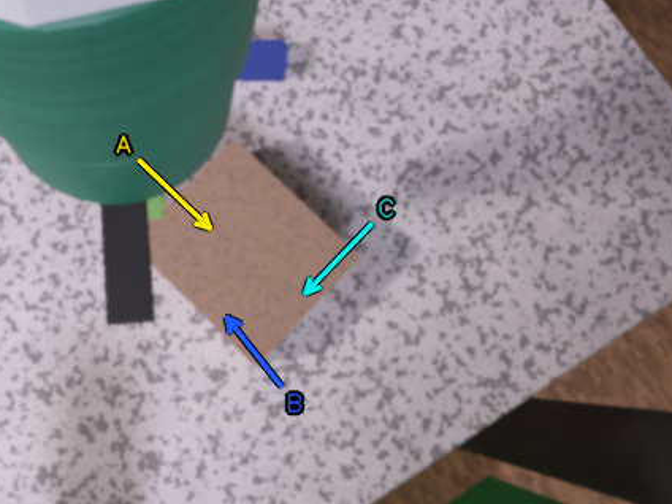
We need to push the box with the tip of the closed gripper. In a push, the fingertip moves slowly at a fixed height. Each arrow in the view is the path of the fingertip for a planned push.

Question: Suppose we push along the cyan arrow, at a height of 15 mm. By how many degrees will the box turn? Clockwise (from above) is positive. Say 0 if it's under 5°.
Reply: 30
